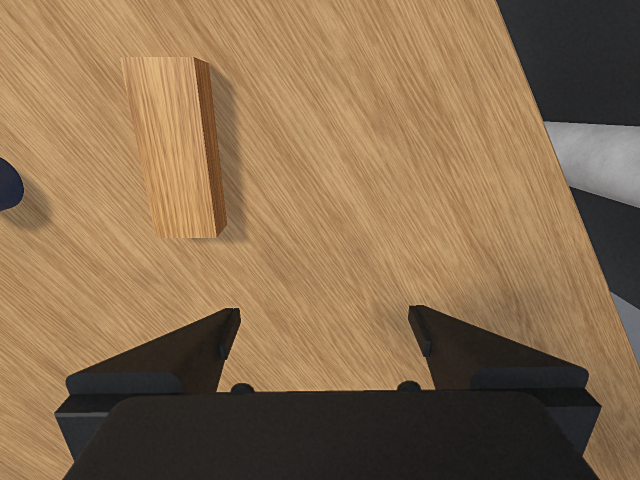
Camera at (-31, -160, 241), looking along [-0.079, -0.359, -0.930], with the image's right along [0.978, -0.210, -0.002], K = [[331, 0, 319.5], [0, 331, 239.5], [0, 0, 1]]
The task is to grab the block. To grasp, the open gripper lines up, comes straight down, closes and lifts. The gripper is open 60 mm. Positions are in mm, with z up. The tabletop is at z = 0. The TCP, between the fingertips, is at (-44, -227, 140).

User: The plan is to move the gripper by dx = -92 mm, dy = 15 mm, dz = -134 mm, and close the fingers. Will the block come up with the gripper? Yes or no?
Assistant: Yes

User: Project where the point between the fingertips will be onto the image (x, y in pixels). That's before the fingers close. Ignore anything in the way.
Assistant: (196, 215)

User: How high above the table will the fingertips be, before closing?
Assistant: 6 mm
